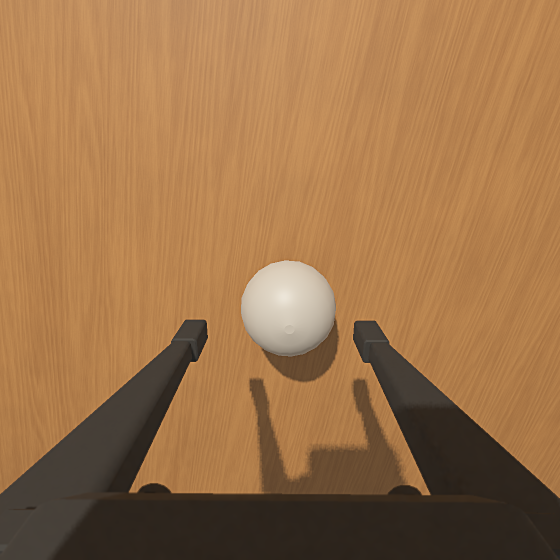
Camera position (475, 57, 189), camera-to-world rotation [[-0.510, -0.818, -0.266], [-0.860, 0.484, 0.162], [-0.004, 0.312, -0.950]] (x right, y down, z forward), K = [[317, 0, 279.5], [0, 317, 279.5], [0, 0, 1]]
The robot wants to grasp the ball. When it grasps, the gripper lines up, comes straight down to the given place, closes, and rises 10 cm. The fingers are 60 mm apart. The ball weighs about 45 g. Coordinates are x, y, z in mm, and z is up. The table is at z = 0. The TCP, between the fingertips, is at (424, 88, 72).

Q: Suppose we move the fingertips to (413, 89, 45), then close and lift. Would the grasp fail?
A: Yes.
